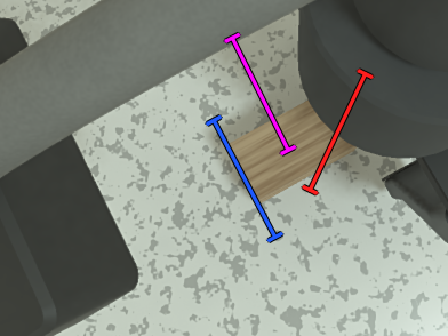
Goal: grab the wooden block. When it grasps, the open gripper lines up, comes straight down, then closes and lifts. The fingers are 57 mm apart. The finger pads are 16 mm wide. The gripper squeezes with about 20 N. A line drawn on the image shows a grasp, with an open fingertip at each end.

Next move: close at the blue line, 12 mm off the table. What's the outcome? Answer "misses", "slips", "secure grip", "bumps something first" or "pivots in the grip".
secure grip
